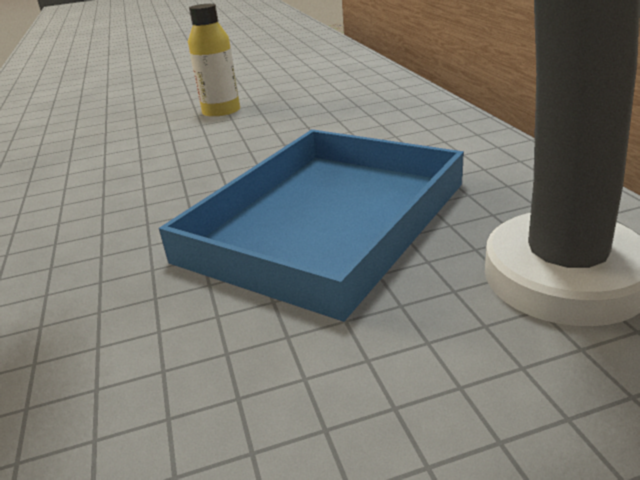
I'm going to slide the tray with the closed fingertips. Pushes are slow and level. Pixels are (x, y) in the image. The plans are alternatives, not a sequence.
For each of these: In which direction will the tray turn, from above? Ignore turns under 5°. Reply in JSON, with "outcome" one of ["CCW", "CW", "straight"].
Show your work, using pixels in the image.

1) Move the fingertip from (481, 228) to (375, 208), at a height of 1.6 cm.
Center of mass: (325, 211)
Looking along the push, its line passes 0.4 cm right of the center of mass.
That leaves almost no lever to turn it.
Answer: {"outcome": "straight"}

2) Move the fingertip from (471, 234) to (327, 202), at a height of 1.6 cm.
Center of mass: (325, 211)
Looking along the push, its line passes 0.1 cm left of the center of mass.
That leaves almost no lever to turn it.
Answer: {"outcome": "straight"}

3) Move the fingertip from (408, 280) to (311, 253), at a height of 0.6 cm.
Center of mass: (325, 211)
Looking along the push, its line passes 4.9 cm left of the center of mass.
Pushing on the left turns it clockwise.
Answer: {"outcome": "CW"}

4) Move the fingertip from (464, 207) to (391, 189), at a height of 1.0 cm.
Center of mass: (325, 211)
Looking along the push, its line passes 4.8 cm right of the center of mass.
Pushing on the right turns it counterclockwise.
Answer: {"outcome": "CCW"}

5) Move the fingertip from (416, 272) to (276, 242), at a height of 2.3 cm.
Center of mass: (325, 211)
Looking along the push, its line passes 6.8 cm left of the center of mass.
Pushing on the left turns it clockwise.
Answer: {"outcome": "CW"}

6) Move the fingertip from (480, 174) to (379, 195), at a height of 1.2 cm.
Center of mass: (325, 211)
The line of the push goes through the center of mass.
The fingertip meets that side 47° from head-on, so it slides along it, and the force ends up right of the center of mass.
That turns it counterclockwise.
Answer: {"outcome": "CCW"}
